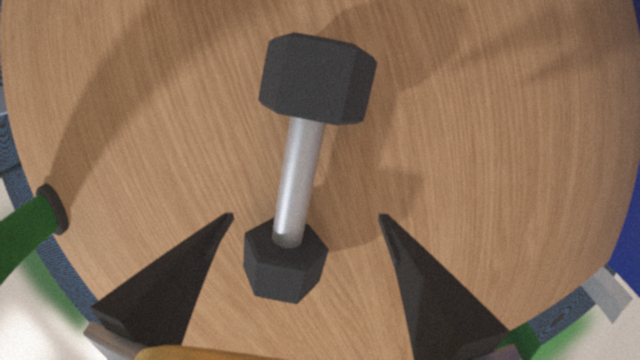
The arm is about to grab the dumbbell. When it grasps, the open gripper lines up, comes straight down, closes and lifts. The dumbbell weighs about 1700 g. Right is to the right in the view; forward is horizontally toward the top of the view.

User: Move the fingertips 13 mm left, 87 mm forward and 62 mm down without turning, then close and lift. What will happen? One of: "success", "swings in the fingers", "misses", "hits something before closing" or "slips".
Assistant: hits something before closing

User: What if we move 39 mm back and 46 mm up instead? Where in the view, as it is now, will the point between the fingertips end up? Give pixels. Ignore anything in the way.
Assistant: [300, 346]

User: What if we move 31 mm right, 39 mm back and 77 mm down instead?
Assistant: [350, 210]
